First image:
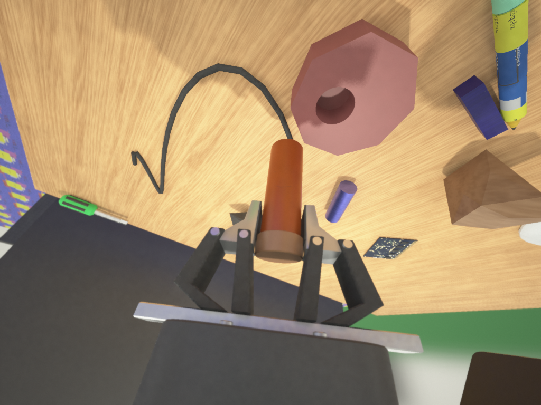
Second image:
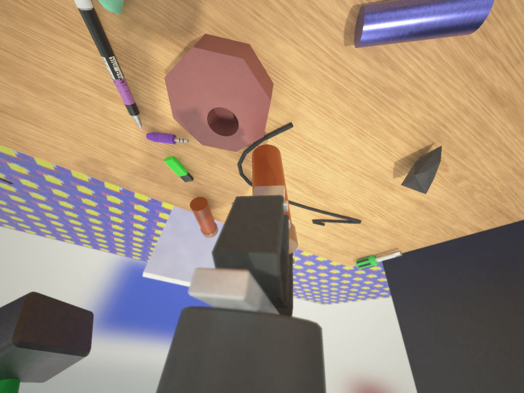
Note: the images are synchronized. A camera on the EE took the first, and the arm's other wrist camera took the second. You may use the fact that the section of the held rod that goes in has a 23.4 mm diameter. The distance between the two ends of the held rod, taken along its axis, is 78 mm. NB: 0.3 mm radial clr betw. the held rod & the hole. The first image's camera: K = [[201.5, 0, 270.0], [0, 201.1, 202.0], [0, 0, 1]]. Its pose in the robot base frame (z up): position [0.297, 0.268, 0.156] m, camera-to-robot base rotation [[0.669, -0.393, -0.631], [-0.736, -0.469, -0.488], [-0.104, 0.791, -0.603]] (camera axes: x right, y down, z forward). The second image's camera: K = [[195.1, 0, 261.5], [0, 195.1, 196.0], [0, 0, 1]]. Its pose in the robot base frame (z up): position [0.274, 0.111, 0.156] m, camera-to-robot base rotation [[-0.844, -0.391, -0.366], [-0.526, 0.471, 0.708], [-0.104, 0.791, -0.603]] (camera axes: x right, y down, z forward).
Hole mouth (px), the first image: [334, 107]
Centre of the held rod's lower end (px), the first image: [287, 150]
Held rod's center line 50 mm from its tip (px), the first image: [282, 211]
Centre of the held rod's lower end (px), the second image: [266, 156]
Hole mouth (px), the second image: [222, 122]
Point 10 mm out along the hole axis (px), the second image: [219, 130]
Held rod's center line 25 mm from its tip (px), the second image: [268, 178]
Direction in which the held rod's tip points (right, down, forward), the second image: [-0.04, -0.78, 0.63]
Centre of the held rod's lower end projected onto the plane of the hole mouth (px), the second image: [267, 149]
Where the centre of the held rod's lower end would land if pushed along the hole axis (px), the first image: [287, 143]

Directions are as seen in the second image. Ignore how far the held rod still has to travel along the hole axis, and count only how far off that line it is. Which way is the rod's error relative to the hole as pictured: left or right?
Right

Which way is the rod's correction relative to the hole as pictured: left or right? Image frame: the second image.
Left

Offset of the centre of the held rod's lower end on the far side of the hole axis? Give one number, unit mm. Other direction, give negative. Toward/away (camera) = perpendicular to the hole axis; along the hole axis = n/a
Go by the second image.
12.3

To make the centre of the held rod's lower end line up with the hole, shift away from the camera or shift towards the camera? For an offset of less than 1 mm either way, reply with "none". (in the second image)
Towards

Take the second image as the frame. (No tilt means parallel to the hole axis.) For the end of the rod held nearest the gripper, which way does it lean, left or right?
right

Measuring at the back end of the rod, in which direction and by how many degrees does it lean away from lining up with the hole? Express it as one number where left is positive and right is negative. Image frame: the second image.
-8°

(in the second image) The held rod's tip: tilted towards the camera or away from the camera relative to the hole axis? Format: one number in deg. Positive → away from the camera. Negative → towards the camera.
4

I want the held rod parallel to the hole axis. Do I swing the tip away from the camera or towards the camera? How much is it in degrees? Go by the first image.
Away, 8°

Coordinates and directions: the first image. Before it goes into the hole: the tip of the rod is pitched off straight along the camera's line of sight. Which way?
Toward the lens
